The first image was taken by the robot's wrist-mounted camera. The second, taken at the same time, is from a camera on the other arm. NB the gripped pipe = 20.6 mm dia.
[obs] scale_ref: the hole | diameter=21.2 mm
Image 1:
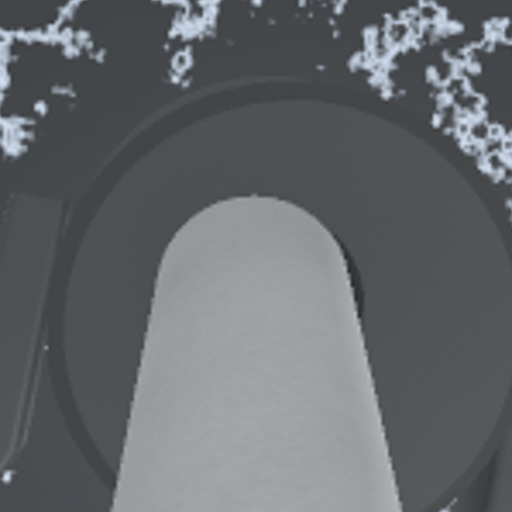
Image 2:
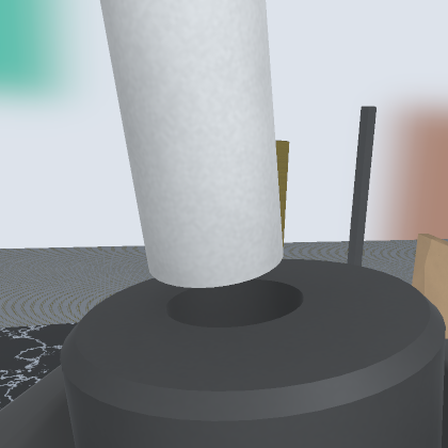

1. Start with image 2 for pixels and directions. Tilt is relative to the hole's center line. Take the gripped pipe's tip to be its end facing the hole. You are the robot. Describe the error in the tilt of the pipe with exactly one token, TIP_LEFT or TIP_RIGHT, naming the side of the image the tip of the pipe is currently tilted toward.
TIP_RIGHT
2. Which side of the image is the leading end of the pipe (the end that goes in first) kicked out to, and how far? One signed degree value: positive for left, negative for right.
-2°
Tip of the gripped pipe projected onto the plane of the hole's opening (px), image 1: x=250, y=282
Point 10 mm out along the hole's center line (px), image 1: x=275, y=317
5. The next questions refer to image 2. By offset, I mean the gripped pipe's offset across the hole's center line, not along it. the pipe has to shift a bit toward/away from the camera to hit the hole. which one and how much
toward, 2 mm
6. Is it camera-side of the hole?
No.
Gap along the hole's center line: 6 mm
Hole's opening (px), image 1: x=269, y=303
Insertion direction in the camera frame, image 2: [0.04, 0.96, 0.26]
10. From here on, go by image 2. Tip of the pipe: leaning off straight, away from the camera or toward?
Away
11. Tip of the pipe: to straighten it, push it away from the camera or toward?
Toward
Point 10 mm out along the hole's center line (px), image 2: x=230, y=237
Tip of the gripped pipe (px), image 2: x=217, y=257
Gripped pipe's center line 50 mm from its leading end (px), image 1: x=256, y=461
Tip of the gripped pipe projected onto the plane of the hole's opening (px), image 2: x=220, y=297
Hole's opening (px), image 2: x=235, y=300
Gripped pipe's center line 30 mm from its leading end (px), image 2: x=191, y=50
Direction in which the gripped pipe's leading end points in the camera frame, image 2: [0.05, 0.92, 0.40]
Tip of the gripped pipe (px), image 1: x=253, y=290
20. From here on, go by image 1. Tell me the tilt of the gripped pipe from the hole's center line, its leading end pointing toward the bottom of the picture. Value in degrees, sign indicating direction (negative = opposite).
-8
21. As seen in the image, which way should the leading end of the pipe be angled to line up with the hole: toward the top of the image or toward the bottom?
bottom
